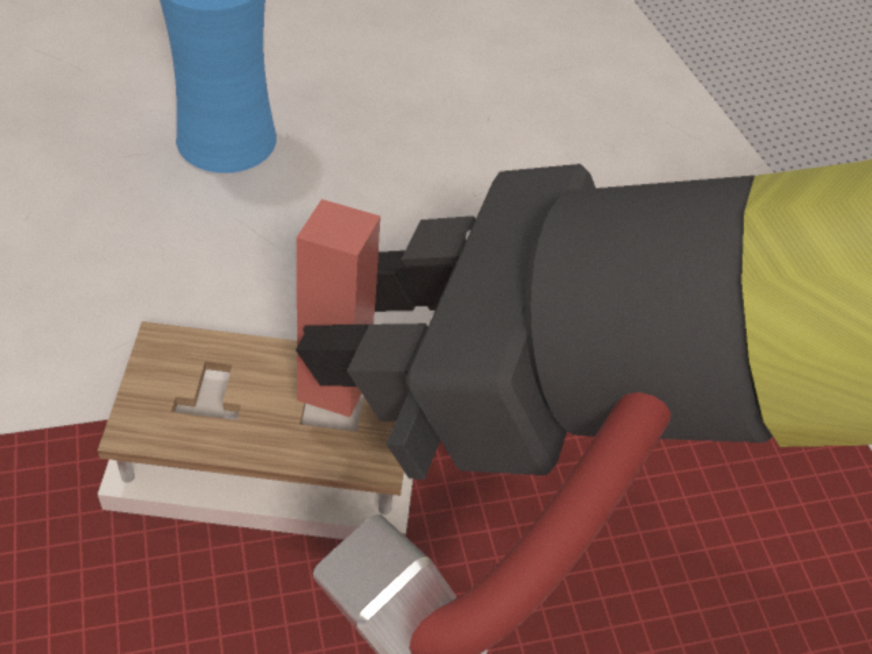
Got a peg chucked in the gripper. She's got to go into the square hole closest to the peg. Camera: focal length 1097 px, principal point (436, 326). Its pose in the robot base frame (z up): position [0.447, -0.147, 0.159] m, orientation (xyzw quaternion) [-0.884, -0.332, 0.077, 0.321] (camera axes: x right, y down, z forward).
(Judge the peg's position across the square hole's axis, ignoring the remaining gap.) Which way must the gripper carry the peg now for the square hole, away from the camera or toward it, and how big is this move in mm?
Away from the camera, 3.4 mm.

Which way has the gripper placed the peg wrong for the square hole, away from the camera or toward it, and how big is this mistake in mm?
Toward the camera, 3.4 mm.

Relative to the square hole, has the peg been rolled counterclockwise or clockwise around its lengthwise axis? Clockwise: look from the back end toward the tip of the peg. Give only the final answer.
clockwise

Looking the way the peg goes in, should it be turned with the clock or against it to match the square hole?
Against it

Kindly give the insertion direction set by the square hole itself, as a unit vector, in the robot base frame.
[0.00, 0.00, -1.00]

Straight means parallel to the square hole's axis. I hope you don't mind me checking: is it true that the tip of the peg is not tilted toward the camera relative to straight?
No

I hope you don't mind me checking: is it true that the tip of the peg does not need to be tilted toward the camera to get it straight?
Yes

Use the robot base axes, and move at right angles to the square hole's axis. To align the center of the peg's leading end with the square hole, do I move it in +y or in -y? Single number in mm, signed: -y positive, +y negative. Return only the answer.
-2.3

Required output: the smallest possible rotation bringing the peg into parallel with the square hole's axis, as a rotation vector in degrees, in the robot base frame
[5, 3, 0]

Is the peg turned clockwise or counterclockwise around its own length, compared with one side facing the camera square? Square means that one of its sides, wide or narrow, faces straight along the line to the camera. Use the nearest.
clockwise

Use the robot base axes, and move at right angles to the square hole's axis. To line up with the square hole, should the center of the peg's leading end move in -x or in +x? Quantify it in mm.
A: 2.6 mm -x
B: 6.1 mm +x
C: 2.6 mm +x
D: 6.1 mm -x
A

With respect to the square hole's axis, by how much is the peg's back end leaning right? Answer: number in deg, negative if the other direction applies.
1
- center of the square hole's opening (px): (333, 404)
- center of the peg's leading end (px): (334, 389)
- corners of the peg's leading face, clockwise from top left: (319, 361), (370, 377), (349, 417), (297, 400)
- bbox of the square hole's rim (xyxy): [299, 377, 365, 431]
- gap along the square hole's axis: 14.4 mm
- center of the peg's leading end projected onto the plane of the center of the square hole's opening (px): (334, 411)
